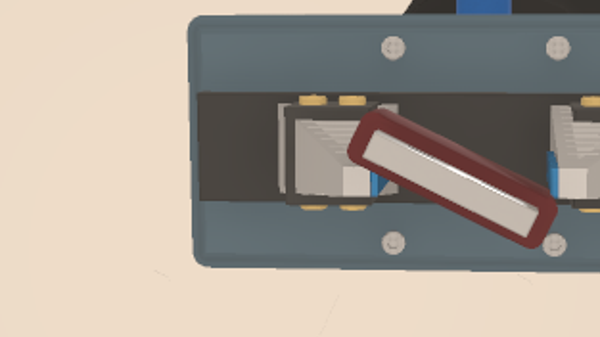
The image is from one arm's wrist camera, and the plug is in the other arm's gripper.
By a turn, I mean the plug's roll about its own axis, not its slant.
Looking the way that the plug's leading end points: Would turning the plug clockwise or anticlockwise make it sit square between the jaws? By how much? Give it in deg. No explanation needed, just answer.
Clockwise, 26°

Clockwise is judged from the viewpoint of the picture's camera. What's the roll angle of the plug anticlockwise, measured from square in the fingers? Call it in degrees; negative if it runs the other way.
-26
